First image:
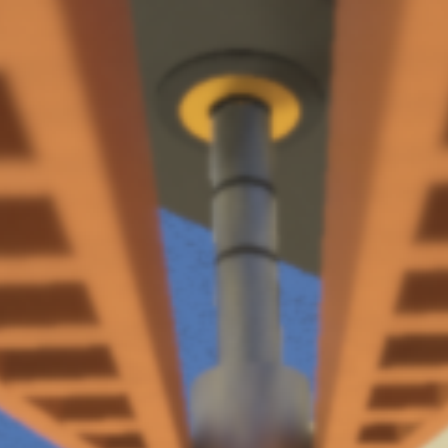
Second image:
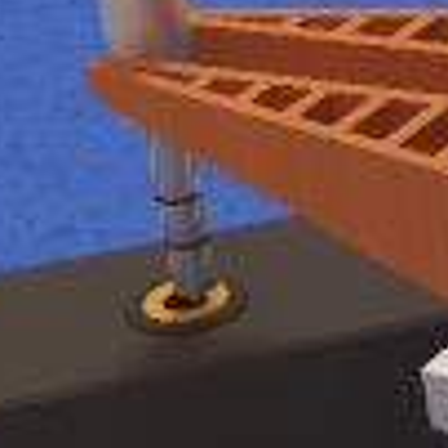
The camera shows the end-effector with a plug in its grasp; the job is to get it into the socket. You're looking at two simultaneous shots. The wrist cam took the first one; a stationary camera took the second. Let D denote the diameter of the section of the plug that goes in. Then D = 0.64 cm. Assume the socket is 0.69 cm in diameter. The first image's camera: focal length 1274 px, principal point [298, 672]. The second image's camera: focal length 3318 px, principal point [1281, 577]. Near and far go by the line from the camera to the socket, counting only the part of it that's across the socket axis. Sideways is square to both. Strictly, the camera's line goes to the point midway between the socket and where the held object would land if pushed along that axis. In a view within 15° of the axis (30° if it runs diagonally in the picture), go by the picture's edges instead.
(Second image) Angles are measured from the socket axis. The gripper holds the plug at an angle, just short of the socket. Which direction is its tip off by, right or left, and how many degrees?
Left, 2 degrees
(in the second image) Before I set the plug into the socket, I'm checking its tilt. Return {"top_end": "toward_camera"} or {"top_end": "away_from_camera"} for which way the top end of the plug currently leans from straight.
{"top_end": "toward_camera"}
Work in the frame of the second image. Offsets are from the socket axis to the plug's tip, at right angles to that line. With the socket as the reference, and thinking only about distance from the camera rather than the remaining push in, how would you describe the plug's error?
Closer to the camera than the target
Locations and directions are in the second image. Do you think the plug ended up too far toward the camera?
Yes
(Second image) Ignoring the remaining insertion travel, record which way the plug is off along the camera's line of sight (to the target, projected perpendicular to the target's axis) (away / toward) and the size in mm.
Toward, 2 mm
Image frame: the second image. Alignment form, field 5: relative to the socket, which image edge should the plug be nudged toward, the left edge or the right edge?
Left edge
